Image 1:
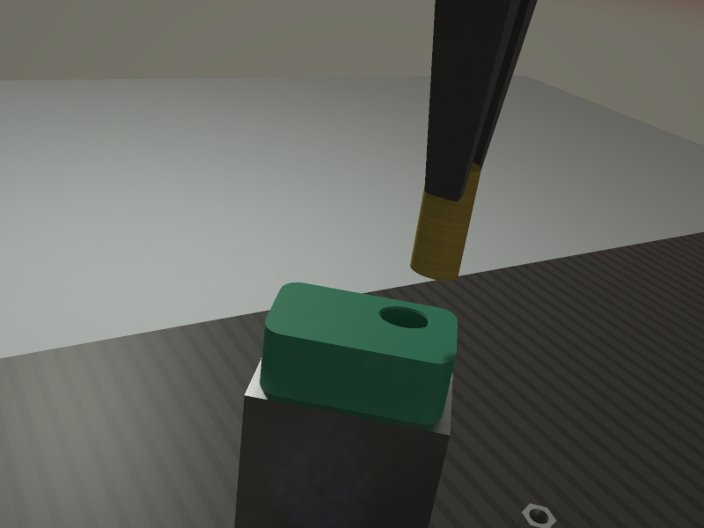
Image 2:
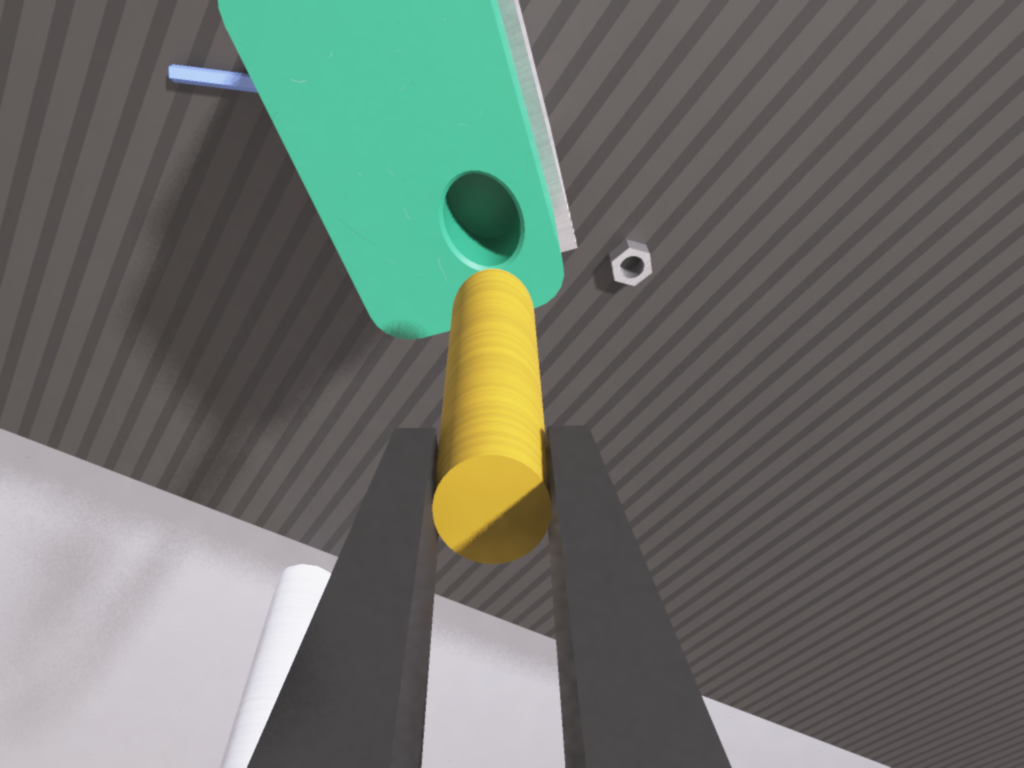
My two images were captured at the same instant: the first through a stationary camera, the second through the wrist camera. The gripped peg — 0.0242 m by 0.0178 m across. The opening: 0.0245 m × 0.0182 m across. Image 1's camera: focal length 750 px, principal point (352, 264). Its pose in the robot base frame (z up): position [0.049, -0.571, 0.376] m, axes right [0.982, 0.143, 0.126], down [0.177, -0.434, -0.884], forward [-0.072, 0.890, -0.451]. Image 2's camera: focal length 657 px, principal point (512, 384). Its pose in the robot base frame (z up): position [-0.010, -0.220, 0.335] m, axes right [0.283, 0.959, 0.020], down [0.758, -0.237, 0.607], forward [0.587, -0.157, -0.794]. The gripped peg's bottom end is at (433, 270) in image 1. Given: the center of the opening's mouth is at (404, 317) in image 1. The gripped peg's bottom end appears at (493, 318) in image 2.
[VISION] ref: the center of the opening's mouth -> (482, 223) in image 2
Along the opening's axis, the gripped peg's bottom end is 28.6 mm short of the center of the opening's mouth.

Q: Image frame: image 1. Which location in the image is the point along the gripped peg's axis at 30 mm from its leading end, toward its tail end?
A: (445, 214)

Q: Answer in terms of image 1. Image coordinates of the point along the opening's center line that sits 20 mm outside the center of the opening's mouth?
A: (411, 282)

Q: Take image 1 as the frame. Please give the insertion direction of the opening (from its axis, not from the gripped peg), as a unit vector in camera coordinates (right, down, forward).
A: [-0.13, 0.88, 0.45]

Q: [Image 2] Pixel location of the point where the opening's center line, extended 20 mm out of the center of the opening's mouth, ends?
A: (480, 261)

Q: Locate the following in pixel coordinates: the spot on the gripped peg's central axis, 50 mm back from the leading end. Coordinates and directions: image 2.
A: (492, 488)

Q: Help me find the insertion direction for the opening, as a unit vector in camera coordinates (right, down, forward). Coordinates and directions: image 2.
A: [-0.02, -0.61, 0.79]

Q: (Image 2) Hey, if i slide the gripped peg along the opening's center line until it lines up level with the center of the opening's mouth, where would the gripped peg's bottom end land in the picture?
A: (493, 258)

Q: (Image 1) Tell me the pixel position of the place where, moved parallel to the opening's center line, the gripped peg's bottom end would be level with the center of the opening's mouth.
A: (423, 320)

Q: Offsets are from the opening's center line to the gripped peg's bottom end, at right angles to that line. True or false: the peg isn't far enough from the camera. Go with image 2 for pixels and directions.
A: False

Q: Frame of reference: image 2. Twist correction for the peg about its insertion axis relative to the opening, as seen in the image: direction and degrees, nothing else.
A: counterclockwise 16°

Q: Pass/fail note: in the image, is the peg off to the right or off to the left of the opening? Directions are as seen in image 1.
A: Off to the right

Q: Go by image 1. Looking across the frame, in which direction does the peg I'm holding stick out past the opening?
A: To the right.
